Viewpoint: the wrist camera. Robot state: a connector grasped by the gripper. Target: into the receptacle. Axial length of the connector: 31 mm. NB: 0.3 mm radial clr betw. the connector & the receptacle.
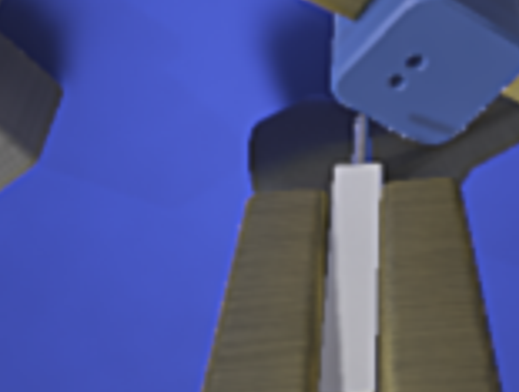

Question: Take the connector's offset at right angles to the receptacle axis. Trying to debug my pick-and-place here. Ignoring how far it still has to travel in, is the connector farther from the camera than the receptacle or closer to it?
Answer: Farther
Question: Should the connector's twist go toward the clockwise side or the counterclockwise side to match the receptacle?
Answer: clockwise
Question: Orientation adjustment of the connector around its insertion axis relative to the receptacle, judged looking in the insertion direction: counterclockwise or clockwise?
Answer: clockwise
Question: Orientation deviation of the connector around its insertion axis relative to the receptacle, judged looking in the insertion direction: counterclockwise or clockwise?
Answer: counterclockwise
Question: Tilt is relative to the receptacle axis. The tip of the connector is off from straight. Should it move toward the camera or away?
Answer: away
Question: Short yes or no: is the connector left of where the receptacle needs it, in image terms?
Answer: Yes
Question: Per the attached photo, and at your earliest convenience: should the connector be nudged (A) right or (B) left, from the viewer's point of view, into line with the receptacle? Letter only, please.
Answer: A
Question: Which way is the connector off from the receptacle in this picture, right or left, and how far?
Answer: Left, 4.6 mm
